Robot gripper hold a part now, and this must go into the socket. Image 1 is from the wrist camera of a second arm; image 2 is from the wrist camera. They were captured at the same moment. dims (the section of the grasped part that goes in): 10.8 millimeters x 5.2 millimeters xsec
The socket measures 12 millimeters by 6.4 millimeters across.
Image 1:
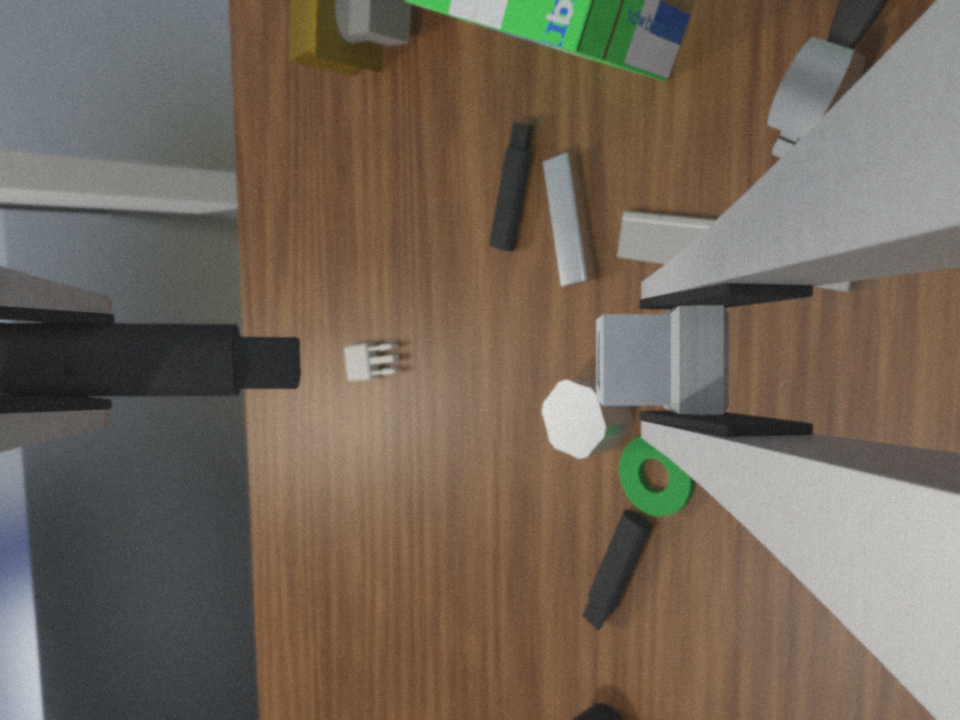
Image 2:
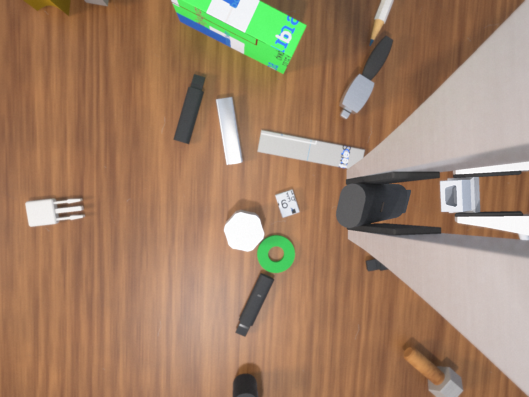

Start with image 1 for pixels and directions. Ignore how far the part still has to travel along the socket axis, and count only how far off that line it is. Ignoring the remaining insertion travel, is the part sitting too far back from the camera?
No.

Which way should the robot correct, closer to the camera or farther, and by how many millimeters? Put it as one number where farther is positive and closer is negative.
+2.9 mm

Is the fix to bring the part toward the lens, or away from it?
Away from the lens, 2.9 mm.

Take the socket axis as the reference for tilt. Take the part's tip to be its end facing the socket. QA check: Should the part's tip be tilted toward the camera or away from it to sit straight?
The tip should be tilted 12° toward the camera.

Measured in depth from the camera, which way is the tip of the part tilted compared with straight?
Away from the camera

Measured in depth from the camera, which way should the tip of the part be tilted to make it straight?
Toward the camera
